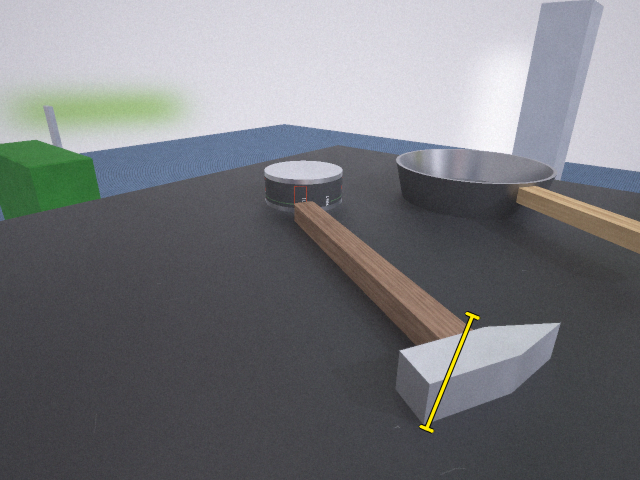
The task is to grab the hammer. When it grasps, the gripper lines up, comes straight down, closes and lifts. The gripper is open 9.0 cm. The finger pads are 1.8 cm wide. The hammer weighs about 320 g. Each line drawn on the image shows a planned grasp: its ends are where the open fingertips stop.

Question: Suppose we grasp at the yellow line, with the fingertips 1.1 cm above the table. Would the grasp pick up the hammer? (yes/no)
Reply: yes
